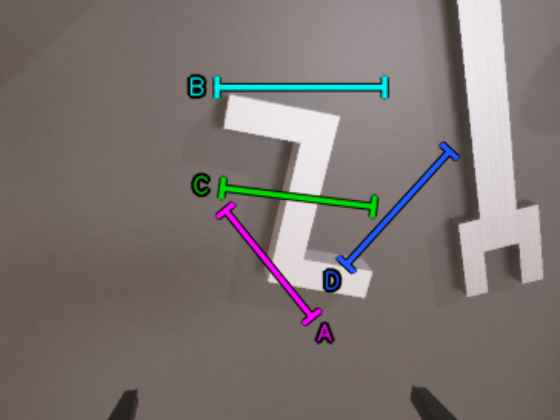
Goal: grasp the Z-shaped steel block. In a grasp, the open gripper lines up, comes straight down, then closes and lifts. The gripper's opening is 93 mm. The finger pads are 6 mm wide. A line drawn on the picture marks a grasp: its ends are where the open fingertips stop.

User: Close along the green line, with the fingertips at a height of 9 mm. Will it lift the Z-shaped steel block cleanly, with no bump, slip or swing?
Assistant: Yes
